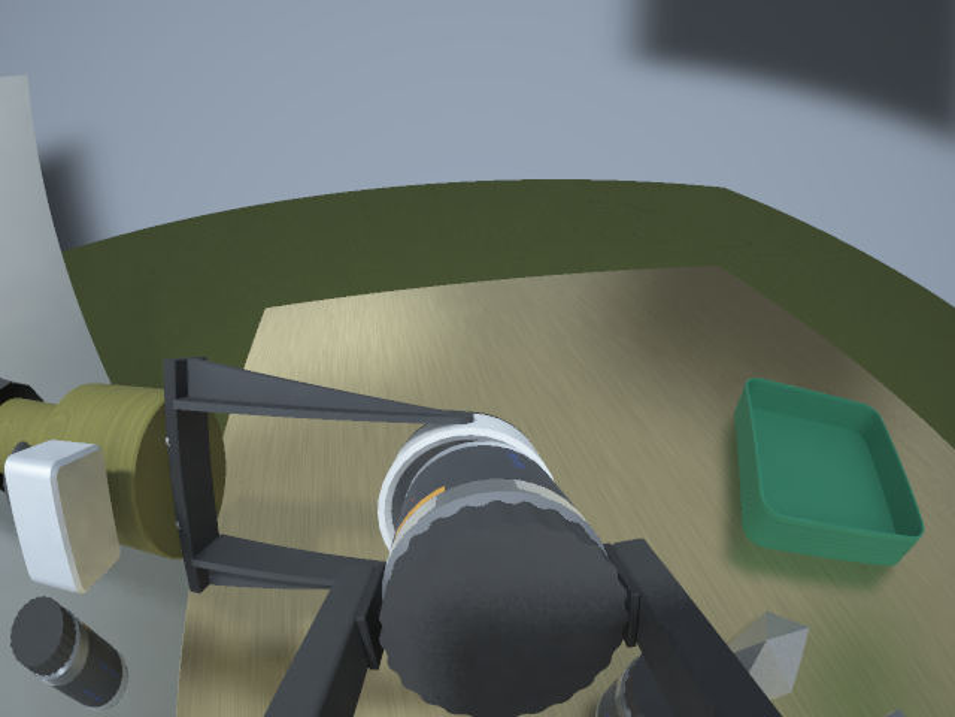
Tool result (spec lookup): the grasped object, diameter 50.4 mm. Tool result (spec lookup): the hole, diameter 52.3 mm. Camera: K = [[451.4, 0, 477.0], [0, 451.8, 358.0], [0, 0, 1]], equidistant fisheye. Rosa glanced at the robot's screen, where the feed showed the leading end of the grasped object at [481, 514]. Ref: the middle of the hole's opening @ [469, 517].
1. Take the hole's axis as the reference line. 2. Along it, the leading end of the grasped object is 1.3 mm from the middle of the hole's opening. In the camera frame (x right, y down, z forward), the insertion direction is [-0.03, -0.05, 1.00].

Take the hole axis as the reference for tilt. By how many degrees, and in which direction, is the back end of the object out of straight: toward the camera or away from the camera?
2°, toward the camera

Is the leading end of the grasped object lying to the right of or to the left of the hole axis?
right

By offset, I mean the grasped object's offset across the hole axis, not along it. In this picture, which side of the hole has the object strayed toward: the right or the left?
It has strayed toward the right.

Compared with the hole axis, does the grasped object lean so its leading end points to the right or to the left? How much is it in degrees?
left, 2 deg

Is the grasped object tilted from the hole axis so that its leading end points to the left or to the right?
left

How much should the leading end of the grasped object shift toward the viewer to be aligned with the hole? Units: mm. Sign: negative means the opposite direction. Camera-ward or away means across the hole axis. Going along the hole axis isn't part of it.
-1.2

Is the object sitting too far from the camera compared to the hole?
No
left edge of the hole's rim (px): [390, 520]
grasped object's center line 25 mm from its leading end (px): [487, 545]
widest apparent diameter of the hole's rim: 157 px
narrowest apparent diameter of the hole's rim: 141 px
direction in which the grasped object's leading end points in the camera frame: [-0.06, -0.01, 1.00]
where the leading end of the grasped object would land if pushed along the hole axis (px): [480, 513]
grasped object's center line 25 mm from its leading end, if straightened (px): [484, 548]
